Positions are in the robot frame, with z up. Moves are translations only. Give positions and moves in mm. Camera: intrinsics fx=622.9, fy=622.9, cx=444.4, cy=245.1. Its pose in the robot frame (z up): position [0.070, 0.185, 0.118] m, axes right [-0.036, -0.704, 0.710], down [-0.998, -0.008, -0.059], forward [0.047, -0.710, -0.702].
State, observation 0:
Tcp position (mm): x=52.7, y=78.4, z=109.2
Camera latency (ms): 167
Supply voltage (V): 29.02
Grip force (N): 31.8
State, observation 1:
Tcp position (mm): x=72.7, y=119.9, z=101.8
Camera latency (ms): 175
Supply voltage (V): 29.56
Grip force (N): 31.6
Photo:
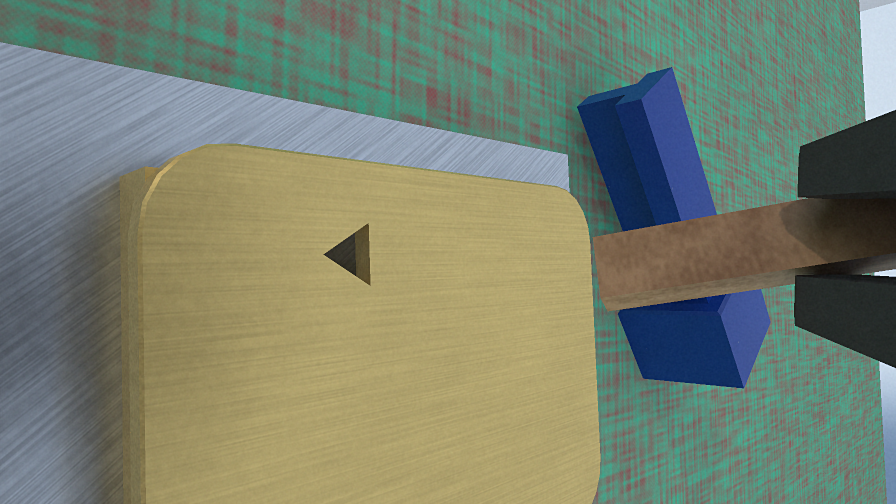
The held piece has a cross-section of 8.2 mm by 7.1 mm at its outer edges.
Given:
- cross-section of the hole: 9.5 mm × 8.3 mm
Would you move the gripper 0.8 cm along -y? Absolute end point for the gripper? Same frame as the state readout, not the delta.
x=72.7, y=111.9, z=101.8
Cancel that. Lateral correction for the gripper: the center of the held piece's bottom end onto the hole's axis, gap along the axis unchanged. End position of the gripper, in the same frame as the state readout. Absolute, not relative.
x=77.5, y=119.6, z=101.8
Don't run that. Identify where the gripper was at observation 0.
x=52.7, y=78.4, z=109.2
